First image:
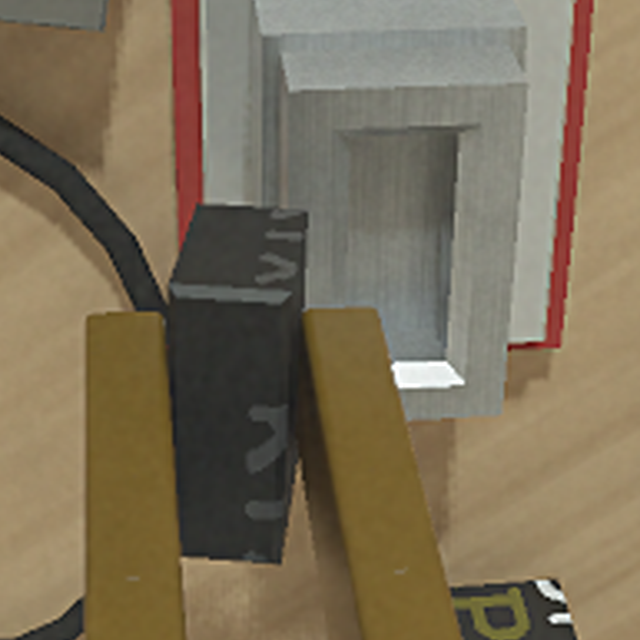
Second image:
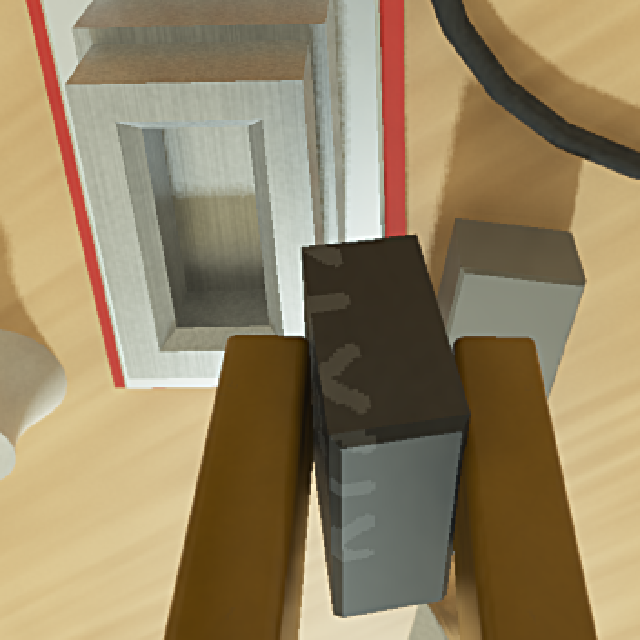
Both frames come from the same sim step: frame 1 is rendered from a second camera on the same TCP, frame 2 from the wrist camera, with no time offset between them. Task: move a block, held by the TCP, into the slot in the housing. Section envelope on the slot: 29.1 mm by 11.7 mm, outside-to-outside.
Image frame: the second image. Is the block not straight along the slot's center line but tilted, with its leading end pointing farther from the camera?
No
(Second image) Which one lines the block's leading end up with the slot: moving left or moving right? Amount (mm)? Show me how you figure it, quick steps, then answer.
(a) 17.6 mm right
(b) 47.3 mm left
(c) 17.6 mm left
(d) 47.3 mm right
Leading end at (357, 333), slot at (206, 244)
Gap along the axis ≈ 13.9 mm
Pushed straight in, it lands at (360, 248)
Its miss has a component of 152.0 px right
Scale that way ≈ 8.65 px/mm
Offset = 152.0 / 8.65 = 17.6 mm
So: c
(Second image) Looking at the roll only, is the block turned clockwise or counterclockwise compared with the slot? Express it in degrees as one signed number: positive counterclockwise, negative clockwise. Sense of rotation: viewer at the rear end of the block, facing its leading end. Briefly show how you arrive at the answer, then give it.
Across its leading end, its midline runs from (312, 339) to (401, 327)
Matched to the slot, that would run from (312, 340) to (401, 326)
So it's rolled about 2° clockwise
So: -2
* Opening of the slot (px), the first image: (402, 263)
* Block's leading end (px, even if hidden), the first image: (249, 333)
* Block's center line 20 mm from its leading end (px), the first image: (227, 428)
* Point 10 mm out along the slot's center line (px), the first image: (417, 312)
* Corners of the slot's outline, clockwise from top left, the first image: (352, 145), (462, 141), (449, 371), (346, 376)
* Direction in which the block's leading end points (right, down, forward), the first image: [0.09, -0.42, 0.90]
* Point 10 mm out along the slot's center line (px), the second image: (190, 303)
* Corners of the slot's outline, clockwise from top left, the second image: (137, 137), (245, 135), (267, 337), (173, 339)
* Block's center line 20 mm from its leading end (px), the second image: (394, 521)
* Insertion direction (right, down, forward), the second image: [0.00, -0.48, 0.88]
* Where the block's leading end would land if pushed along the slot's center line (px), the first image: (240, 263)
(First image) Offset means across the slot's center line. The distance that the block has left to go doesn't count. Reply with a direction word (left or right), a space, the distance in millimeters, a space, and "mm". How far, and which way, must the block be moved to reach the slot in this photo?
right 17.2 mm
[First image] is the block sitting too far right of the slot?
no
